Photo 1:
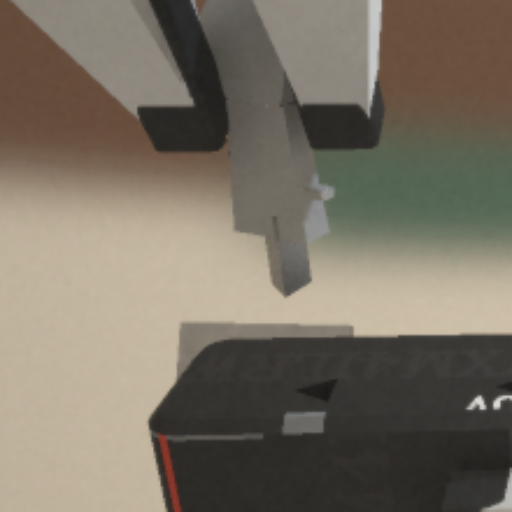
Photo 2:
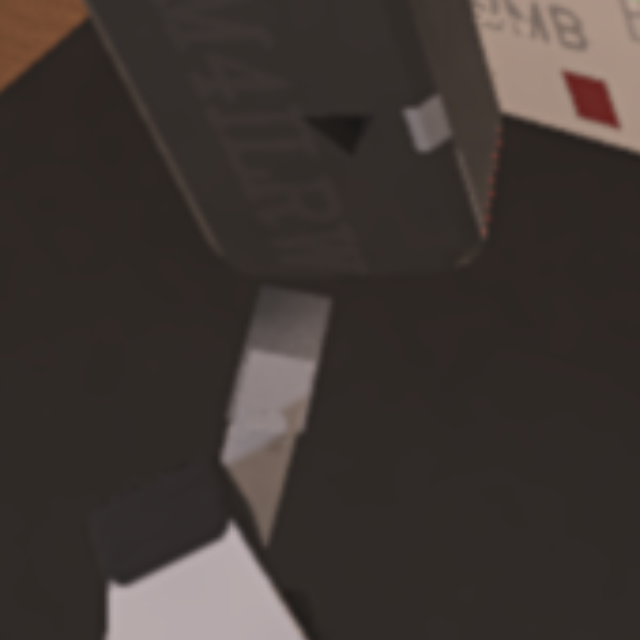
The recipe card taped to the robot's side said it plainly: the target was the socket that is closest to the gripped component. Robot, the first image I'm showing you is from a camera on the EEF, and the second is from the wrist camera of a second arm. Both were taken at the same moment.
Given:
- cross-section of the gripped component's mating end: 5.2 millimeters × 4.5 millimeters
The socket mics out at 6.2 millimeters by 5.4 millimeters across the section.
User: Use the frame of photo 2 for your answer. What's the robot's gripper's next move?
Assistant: Turn the gripped component 24 degrees anticlockwise, as seen from its back end. Shift the gripped component 0.5 mm to the right and 3.2 mm toward the viewer. Then guide it straight in.
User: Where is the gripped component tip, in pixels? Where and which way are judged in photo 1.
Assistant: (289, 288)
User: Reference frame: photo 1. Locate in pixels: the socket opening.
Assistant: (320, 390)
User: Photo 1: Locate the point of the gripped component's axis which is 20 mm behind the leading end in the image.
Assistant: (269, 144)
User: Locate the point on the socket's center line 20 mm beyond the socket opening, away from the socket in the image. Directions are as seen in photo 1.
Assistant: (302, 255)
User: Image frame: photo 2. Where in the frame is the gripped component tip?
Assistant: (294, 301)
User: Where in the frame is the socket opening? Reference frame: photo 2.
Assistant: (342, 129)
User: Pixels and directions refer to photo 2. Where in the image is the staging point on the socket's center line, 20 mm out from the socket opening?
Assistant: (291, 342)
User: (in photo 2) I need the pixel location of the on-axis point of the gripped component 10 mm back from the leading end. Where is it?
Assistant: (265, 419)
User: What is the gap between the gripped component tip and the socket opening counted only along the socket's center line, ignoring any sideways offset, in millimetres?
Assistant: 14.6
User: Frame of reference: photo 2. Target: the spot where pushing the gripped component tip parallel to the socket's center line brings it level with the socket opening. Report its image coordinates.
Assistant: (330, 151)
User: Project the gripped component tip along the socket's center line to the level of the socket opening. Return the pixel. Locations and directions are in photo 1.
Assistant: (303, 383)
